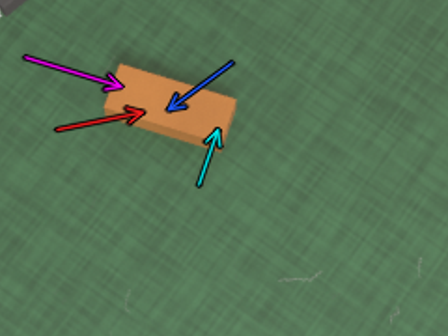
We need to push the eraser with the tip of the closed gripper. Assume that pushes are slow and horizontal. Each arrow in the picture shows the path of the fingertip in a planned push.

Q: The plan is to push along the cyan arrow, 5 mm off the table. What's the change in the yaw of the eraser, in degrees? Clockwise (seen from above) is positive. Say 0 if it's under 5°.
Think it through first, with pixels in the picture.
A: The push goes from (198, 185) to (217, 130).
In the picture, it goes mostly up.
The center of mass is at (170, 108).
The push's line passes right of the center of mass.
Pushing up, right of the center of mass, turns it counterclockwise.
Answer: -30
